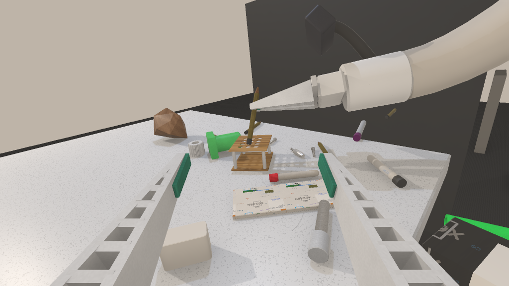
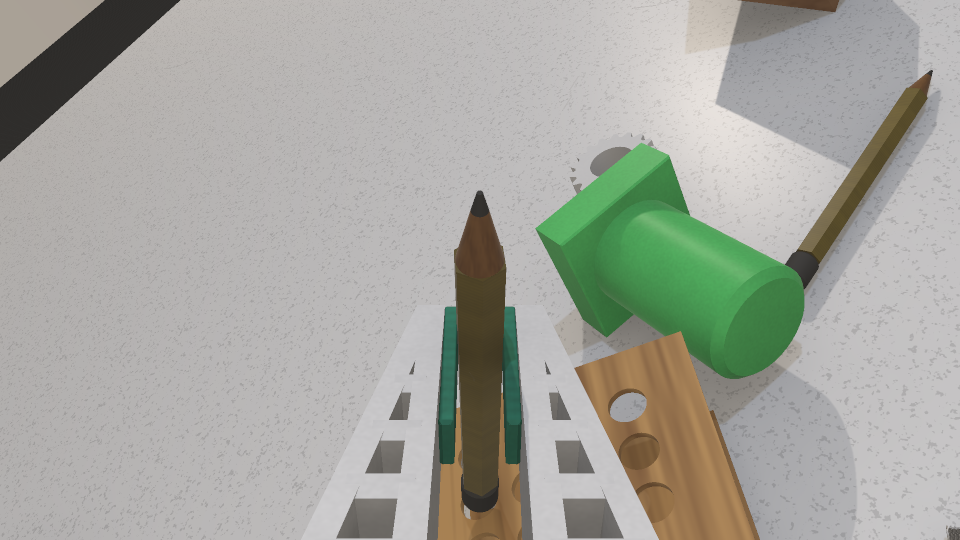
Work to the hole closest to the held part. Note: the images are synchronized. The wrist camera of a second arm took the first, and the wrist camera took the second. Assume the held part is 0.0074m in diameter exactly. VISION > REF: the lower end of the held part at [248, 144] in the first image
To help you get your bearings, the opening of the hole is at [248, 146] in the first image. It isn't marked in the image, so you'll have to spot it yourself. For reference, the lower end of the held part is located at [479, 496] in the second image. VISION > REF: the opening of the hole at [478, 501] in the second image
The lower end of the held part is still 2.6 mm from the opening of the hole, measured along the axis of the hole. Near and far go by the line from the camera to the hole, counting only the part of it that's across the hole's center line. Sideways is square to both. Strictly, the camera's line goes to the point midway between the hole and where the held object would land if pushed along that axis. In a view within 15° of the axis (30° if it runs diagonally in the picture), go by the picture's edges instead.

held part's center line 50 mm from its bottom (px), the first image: [254, 110]
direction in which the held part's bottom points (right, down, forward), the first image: [-0.16, 0.99, -0.01]
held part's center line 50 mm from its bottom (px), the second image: [479, 362]
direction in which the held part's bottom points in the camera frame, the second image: [0.00, 0.63, 0.78]
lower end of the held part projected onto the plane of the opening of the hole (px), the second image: [485, 502]
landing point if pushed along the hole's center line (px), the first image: [248, 146]
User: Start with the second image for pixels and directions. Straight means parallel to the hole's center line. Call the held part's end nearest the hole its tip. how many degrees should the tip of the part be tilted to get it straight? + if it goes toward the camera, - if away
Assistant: +21°
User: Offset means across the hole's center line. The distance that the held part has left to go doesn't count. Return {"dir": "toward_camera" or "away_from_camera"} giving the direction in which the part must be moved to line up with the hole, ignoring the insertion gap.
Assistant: {"dir": "away_from_camera"}
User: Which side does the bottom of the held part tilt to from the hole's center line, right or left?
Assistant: left
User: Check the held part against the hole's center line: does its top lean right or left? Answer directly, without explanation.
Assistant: right
